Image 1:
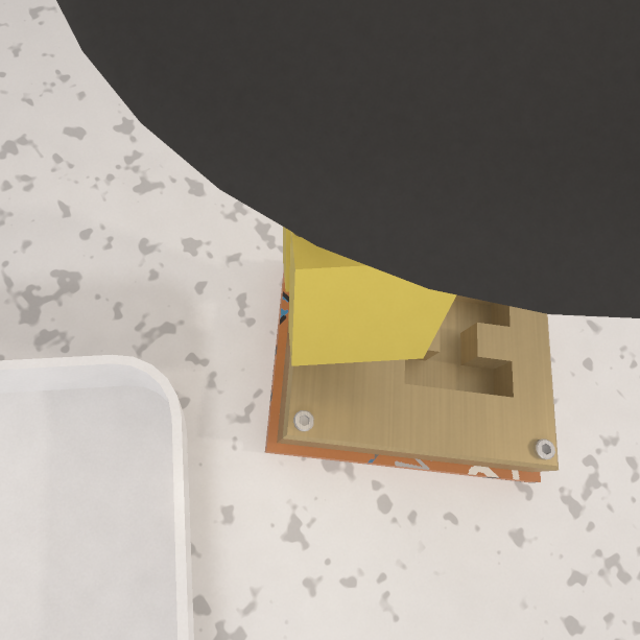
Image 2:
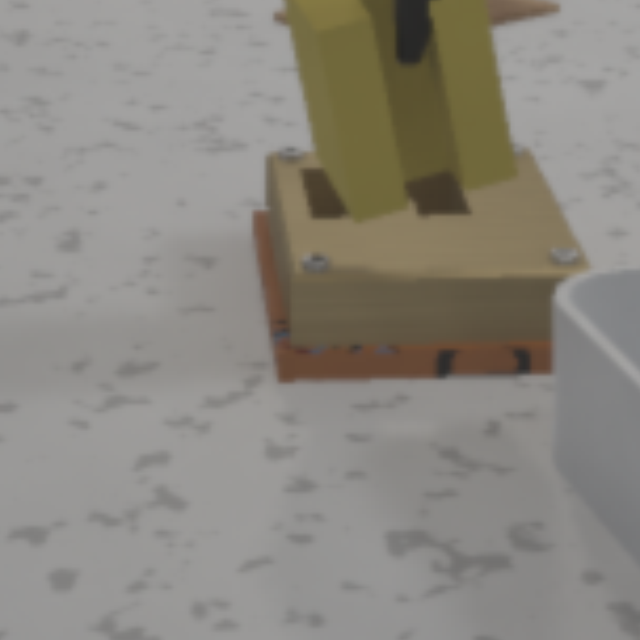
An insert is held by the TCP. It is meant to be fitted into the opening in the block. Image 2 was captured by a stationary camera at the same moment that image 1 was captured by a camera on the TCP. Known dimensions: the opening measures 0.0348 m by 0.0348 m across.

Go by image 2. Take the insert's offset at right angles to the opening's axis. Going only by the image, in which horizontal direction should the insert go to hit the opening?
Leftward
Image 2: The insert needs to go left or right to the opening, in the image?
Left
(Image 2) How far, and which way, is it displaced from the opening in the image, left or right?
6.5 mm right
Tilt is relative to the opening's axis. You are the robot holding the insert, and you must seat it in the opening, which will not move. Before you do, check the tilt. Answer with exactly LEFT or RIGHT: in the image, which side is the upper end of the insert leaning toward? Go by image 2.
LEFT
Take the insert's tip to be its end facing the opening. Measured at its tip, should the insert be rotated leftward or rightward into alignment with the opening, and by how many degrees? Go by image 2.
Leftward, 10°
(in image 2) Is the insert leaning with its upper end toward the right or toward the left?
Its upper end is leaning toward the left.
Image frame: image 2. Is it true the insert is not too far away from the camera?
Yes
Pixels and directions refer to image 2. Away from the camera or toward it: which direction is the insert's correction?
Away from the camera.
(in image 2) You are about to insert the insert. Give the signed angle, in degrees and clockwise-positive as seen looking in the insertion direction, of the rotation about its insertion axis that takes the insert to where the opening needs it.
+8°
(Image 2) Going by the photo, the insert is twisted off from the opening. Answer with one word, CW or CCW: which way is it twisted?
CCW
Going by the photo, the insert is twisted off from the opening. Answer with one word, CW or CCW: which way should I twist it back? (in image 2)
CW
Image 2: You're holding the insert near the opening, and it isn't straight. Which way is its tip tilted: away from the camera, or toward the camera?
away
